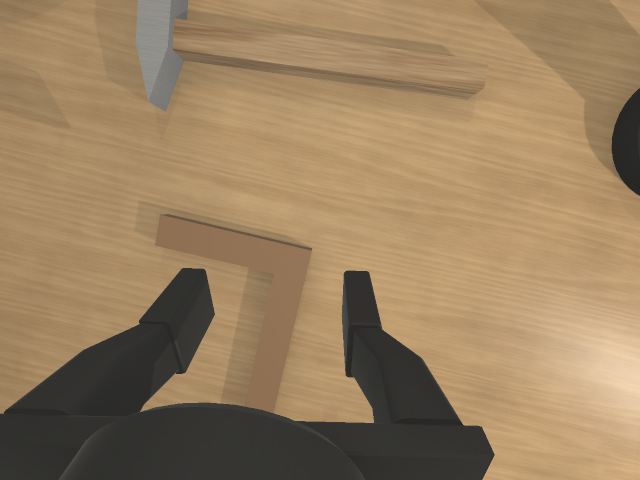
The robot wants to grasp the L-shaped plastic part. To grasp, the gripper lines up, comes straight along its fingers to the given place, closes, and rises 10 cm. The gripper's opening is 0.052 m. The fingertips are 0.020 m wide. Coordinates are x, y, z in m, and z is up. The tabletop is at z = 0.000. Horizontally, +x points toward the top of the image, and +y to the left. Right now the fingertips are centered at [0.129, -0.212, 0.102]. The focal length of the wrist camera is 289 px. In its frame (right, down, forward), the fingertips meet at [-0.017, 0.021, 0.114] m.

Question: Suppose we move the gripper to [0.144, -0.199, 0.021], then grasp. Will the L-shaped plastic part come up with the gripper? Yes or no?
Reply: No

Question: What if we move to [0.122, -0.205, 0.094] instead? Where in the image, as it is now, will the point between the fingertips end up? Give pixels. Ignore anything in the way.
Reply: [263, 304]

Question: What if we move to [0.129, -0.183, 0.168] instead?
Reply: [40, 415]

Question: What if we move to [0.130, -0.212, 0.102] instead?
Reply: [276, 291]

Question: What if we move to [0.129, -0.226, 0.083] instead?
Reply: [315, 281]
